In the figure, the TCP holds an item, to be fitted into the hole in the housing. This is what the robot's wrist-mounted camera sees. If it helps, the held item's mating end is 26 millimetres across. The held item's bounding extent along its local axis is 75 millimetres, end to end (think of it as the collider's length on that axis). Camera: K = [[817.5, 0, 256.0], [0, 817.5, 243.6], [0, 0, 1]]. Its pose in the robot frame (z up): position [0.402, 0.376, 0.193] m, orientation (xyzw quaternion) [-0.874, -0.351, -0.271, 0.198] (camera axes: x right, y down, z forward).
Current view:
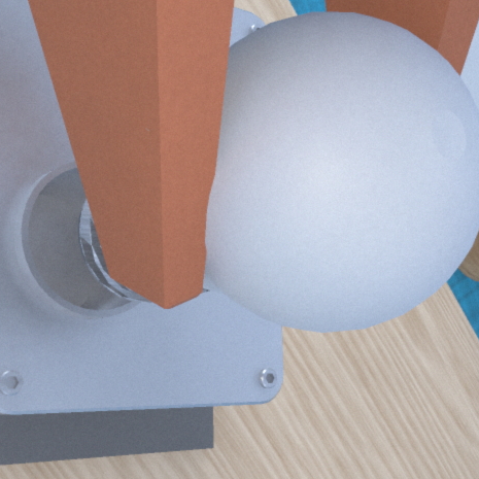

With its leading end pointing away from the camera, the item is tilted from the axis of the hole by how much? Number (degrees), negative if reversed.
1
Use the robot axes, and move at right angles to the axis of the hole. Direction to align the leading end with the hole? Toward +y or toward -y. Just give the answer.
-y
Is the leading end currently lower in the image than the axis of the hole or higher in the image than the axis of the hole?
lower
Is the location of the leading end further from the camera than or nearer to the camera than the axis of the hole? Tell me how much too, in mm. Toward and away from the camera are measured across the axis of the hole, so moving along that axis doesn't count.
further, 5.5 mm
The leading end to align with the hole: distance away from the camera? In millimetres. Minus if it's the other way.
-5.5
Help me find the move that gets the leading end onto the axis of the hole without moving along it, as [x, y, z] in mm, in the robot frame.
[-4.4, -4.0, 0.0]
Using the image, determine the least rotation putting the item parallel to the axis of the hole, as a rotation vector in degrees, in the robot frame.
[-1, 1, 0]
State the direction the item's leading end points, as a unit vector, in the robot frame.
[0.01, 0.02, -1.00]
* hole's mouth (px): (97, 237)
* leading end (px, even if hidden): (138, 236)
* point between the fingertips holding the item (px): (282, 239)
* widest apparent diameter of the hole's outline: 146 px
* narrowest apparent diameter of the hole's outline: 129 px
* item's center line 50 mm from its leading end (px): (310, 180)
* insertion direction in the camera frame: [-0.61, 0.16, 0.77]
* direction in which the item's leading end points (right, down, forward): [-0.60, 0.15, 0.79]
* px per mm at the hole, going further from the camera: 4.7
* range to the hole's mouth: 15.7 cm
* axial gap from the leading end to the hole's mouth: 4.7 mm
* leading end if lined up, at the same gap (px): (109, 233)
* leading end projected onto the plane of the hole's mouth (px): (125, 240)
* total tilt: 1°
